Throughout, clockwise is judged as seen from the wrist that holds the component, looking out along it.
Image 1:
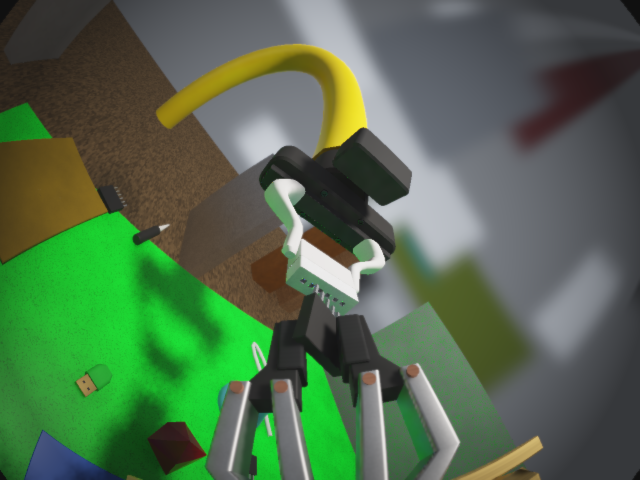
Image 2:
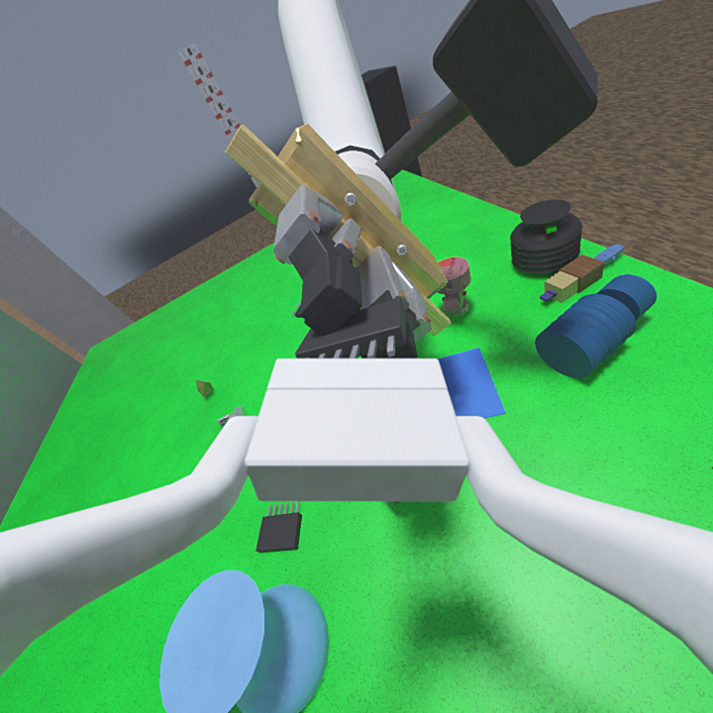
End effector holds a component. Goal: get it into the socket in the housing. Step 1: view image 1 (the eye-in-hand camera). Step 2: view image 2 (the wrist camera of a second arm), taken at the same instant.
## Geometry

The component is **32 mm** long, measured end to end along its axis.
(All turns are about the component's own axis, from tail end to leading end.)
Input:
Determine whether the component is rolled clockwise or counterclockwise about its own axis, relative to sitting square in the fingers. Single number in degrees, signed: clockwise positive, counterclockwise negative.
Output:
-28
